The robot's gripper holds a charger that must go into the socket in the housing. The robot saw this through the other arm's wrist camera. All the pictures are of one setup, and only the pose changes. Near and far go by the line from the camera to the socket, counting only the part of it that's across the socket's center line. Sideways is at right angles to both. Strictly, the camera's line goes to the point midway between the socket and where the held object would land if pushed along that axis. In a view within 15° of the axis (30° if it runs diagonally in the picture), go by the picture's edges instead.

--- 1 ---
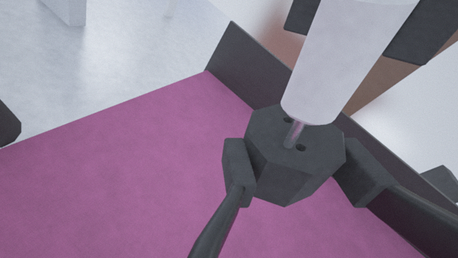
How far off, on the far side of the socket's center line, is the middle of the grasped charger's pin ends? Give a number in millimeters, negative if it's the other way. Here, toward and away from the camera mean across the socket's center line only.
-1.4

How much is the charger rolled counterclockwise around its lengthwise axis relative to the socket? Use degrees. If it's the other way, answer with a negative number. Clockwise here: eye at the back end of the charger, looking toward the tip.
-42

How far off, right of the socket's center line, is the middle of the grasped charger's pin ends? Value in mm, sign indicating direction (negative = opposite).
1.3
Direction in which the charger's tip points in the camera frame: [0.02, 0.62, 0.78]

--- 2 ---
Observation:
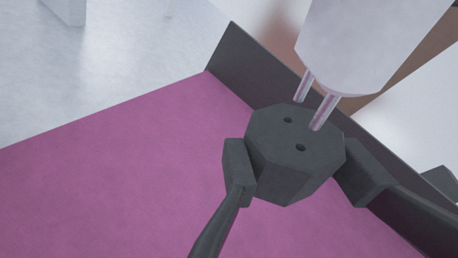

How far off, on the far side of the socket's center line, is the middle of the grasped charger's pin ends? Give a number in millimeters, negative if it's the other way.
0.0

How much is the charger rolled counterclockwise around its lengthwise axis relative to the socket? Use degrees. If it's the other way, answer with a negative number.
0

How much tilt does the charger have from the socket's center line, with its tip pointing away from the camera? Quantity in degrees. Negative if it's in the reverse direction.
0

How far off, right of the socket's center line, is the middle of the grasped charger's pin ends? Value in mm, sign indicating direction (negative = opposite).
0.0
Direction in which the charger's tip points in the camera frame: [0.00, 0.63, 0.78]

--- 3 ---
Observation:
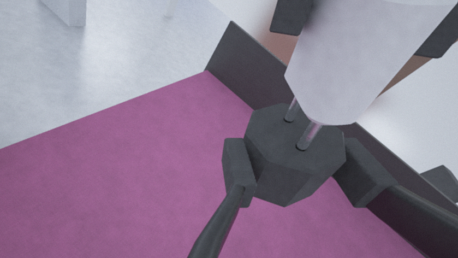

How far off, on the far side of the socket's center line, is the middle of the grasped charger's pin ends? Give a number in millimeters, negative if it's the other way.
-0.1

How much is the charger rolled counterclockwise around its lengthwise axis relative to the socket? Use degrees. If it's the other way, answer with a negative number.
0

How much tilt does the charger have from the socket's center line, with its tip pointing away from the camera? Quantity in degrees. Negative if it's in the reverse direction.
0

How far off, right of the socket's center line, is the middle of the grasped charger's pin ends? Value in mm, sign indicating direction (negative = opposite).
0.1
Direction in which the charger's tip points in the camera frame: [0.00, 0.62, 0.78]

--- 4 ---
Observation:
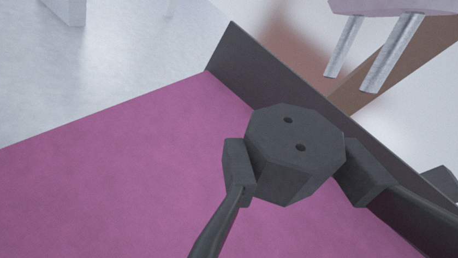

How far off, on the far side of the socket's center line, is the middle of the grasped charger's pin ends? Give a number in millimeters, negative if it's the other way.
-7.2

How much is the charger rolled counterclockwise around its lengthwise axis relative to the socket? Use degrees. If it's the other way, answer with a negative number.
0

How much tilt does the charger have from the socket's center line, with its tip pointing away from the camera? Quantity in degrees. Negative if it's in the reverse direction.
-17

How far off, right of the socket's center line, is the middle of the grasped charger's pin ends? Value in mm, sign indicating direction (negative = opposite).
6.7
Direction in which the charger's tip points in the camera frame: [-0.09, 0.82, 0.56]
